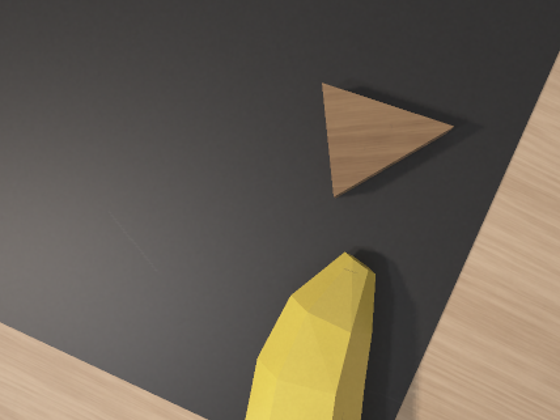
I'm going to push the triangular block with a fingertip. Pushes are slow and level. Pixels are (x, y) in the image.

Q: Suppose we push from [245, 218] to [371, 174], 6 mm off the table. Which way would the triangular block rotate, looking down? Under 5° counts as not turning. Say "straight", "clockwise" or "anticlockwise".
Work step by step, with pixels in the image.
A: In the image, it goes mostly right.
The center of mass is at [369, 138].
The push's line passes below the center of mass.
Pushing right, below the center of mass, turns it counterclockwise.
Answer: anticlockwise
